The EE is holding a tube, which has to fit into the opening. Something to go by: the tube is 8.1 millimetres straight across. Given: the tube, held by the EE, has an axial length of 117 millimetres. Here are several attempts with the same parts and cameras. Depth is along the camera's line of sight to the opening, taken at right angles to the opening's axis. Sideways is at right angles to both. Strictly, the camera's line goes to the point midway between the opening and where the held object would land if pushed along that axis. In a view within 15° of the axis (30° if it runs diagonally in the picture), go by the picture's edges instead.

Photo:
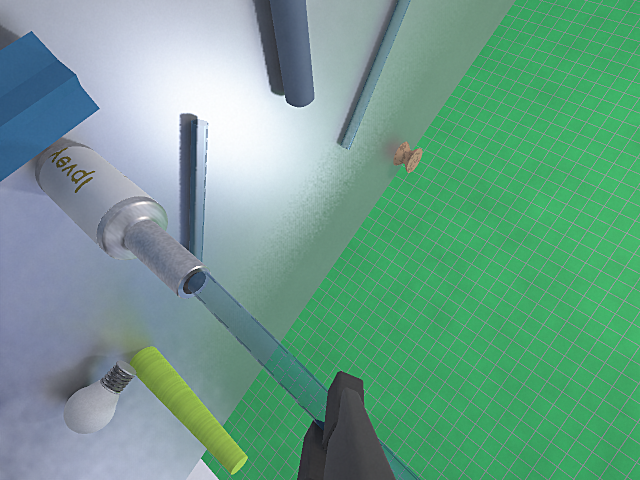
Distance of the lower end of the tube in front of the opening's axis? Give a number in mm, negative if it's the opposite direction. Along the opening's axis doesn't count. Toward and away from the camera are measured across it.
0.9

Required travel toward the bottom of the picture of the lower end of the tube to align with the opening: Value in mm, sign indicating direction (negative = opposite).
1.3

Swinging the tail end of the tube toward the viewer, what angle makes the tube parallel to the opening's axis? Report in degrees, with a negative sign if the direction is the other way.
-4

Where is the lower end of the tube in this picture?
(199, 281)

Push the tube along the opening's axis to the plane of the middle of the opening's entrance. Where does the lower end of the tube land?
(196, 279)

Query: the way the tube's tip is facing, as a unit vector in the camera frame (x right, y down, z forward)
[-0.71, -0.52, 0.47]

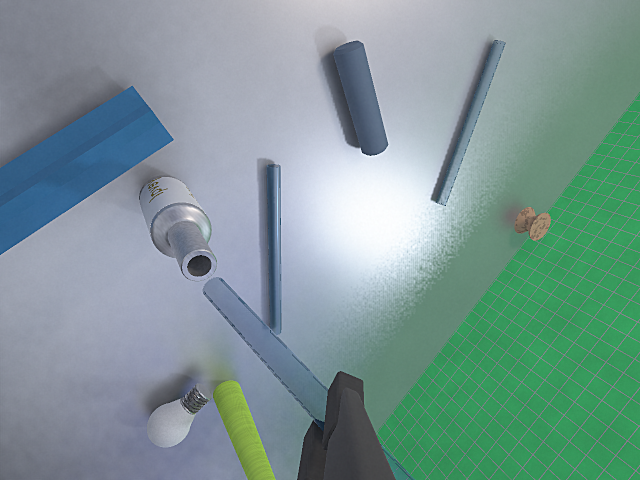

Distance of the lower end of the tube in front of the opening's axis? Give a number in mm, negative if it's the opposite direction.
-1.9

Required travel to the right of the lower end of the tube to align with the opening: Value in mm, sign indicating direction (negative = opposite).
-1.0

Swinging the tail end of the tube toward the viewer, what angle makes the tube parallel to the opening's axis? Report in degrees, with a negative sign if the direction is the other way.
13

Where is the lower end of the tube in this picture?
(213, 287)

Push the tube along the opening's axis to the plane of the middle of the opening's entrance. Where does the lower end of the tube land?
(204, 268)

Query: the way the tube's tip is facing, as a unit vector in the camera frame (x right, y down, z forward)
[-0.66, -0.48, 0.58]

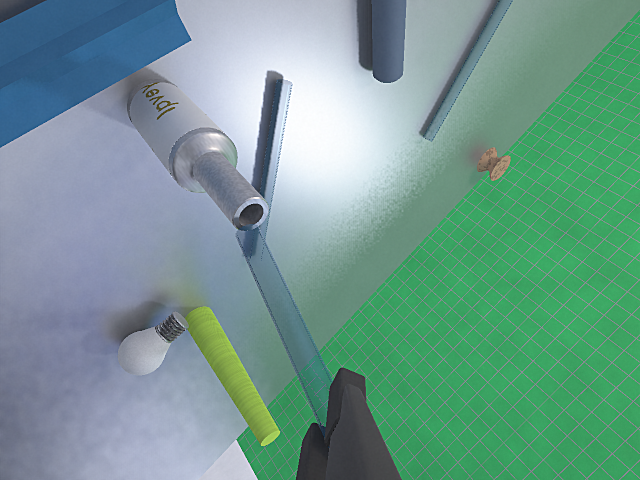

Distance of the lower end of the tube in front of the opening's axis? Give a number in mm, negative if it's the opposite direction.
-3.4

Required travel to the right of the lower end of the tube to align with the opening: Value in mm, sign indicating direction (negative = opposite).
4.6

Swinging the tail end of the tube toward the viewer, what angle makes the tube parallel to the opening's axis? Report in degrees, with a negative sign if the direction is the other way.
7

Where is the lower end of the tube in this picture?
(247, 232)

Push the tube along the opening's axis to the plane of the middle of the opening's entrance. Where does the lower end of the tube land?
(245, 229)

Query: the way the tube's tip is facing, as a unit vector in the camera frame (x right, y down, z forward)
[-0.45, -0.77, 0.45]

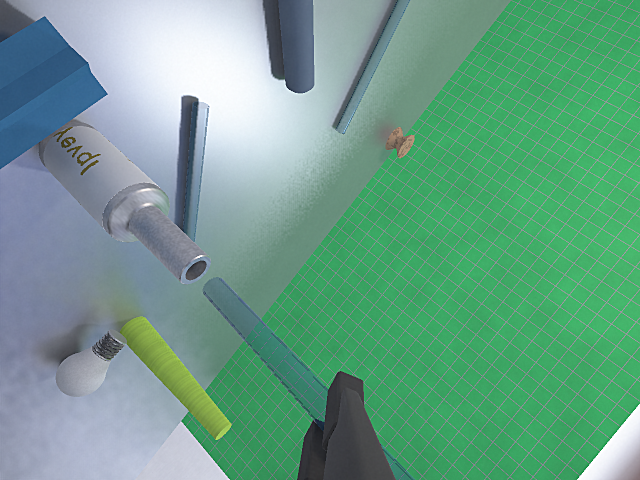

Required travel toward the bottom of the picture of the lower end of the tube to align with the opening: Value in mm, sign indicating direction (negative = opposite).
0.1

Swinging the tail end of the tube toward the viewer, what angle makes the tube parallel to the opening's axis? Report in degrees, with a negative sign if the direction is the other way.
-16

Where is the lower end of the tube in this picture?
(213, 287)

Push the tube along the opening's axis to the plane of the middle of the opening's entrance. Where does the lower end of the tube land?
(196, 270)

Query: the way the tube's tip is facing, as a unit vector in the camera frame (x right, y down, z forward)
[-0.66, -0.48, 0.58]

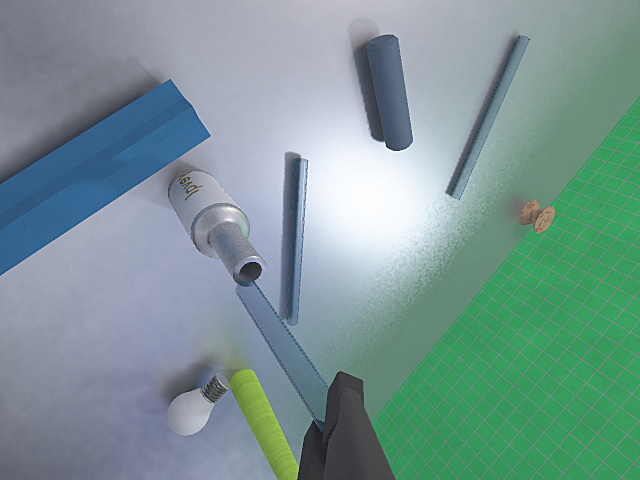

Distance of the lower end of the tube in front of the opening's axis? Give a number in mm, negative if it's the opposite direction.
-3.5

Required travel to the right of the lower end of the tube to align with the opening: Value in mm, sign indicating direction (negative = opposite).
4.6

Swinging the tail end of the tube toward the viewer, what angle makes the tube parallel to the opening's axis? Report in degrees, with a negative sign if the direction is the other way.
0

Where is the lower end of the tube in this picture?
(246, 288)

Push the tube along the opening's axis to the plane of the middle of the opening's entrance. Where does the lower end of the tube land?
(244, 285)

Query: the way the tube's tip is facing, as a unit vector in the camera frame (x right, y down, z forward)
[-0.51, -0.45, 0.74]

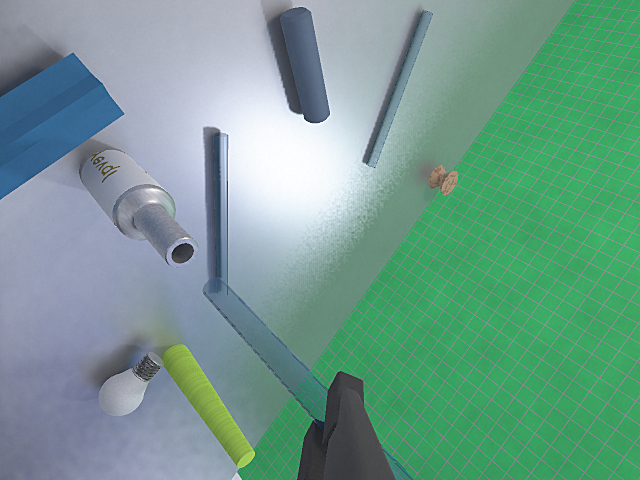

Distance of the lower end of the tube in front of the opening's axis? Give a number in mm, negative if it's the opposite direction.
0.0

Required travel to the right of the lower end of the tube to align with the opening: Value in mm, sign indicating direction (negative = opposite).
0.0

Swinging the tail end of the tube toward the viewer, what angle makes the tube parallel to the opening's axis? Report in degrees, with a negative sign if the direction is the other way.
0

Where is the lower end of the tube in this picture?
(213, 287)

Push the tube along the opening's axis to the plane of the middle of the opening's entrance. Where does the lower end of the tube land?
(182, 253)

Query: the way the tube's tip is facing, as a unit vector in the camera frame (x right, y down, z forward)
[-0.66, -0.48, 0.58]

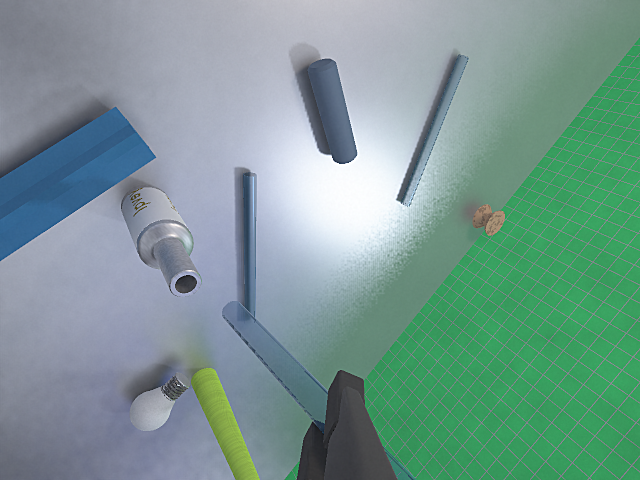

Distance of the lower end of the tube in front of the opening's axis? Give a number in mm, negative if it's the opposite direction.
0.2

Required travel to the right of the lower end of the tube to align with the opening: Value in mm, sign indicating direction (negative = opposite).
-10.1

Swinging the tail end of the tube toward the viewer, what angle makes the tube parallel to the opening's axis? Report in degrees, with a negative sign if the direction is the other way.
-6

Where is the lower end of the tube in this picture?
(232, 310)

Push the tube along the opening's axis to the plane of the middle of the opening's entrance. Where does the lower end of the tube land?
(208, 272)

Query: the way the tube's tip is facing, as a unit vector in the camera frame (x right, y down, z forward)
[-0.59, -0.32, 0.74]
